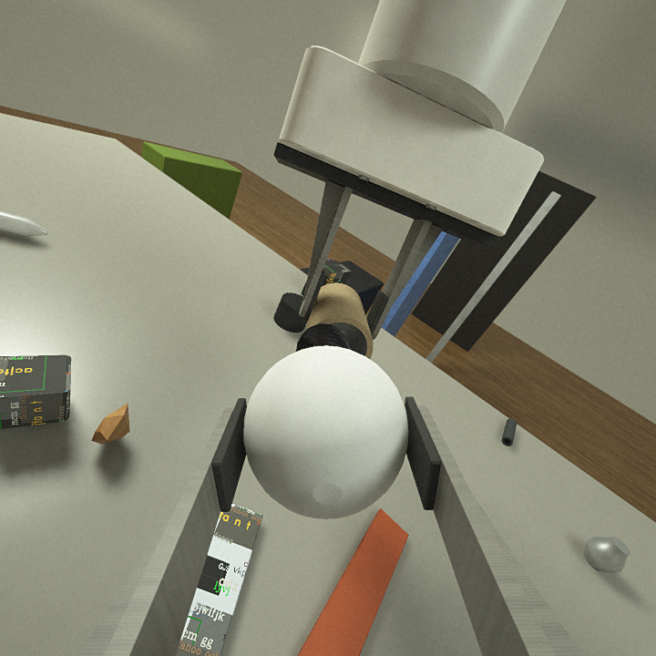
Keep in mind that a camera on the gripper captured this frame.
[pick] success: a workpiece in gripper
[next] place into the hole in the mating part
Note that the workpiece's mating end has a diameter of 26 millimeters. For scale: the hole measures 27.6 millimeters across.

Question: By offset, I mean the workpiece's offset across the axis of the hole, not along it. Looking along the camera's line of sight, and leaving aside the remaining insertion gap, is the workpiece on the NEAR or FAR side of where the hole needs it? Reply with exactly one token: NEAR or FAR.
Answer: NEAR
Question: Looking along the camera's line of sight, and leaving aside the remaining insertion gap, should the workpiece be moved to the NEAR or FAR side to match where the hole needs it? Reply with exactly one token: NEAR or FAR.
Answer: FAR
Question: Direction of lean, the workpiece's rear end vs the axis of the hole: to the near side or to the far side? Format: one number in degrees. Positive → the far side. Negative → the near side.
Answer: -3
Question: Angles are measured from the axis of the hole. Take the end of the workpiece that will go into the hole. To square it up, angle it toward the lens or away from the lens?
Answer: Toward the lens
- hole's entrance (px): (338,348)
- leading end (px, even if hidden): (323,347)
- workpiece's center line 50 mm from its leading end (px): (325,413)
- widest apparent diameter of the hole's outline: 57 px
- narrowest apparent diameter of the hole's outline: 49 px
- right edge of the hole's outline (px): (367,346)
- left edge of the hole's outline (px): (310,349)
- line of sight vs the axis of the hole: 29°
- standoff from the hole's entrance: 4 mm
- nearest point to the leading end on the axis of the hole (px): (339,351)
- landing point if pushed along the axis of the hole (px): (323,343)
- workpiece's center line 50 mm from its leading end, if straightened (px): (324,419)
